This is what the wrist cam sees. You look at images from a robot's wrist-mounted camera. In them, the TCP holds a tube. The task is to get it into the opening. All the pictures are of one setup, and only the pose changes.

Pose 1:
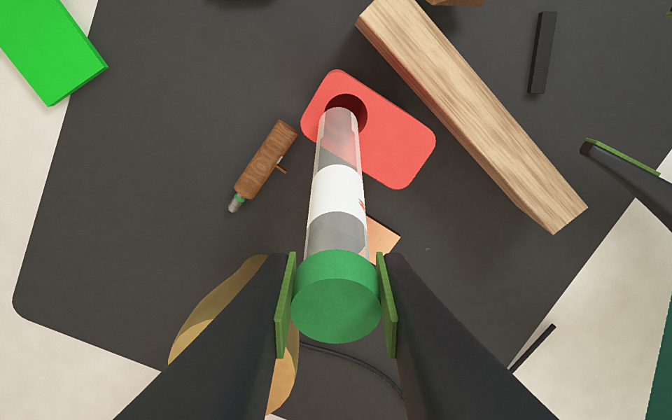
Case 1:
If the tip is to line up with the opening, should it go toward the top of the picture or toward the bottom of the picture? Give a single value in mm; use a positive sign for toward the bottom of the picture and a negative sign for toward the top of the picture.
-4

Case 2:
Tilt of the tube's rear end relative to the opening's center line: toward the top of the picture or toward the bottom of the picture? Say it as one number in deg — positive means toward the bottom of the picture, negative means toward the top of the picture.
14
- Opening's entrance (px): (345, 116)

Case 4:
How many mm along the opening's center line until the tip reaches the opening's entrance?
Unclear when looking along the axis: probably 0 to 6 mm. A look from the side would help.

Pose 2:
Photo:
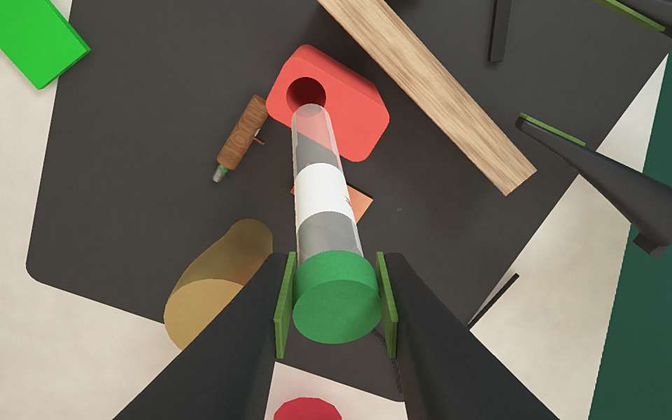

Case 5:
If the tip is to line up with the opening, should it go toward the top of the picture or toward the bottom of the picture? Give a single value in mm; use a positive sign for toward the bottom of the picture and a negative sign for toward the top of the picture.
-5

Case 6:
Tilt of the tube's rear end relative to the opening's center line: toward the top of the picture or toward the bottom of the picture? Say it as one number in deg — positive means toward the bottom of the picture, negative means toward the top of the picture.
8
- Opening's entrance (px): (306, 97)

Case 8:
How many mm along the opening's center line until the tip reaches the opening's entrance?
Unclear when looking along the axis: probably 8 to 32 mm. A look from the side would help.

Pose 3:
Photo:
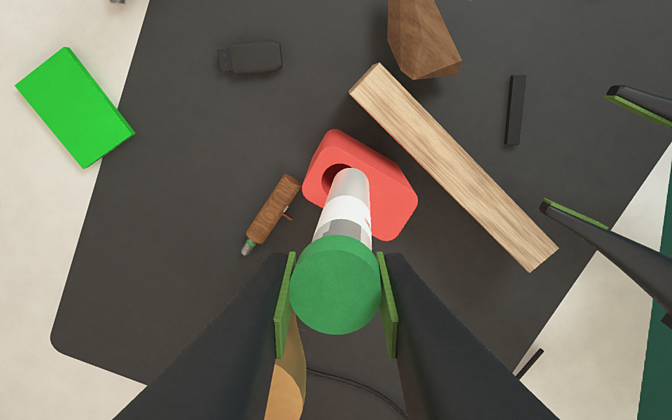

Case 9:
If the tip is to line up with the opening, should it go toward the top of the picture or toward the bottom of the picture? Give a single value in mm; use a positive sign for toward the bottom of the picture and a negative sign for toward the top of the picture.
4

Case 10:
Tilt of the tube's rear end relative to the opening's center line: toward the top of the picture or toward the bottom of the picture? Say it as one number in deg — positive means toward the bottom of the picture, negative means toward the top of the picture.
-2
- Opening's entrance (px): (340, 181)

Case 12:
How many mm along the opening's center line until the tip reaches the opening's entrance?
Unclear when looking along the axis: probably 3 to 28 mm. A look from the side would help.
